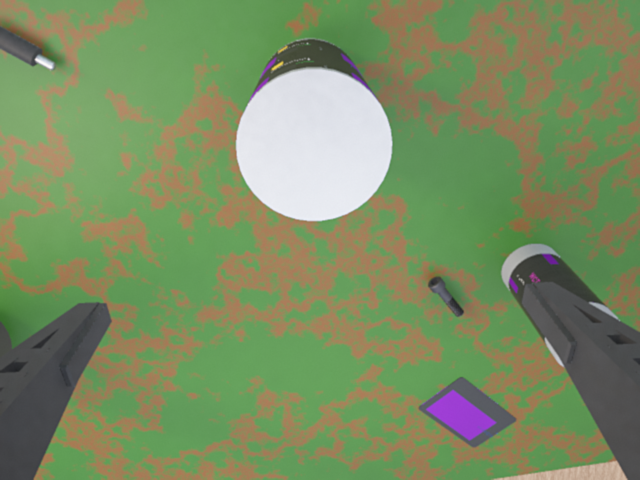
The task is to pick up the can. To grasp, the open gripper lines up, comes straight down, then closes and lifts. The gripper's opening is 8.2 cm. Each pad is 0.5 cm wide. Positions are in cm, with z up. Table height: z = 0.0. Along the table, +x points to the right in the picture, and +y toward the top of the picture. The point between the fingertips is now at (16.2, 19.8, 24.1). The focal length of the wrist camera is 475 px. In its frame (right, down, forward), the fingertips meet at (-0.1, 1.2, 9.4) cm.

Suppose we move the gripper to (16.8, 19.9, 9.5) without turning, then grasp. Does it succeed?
Yes.

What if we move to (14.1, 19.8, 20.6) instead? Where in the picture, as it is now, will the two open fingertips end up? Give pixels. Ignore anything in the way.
(77, 232) and (390, 218)

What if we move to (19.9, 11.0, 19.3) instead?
(304, 422) and (521, 412)

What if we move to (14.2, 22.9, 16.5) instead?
(110, 77) and (378, 67)

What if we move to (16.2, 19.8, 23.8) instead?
(114, 304) and (518, 286)
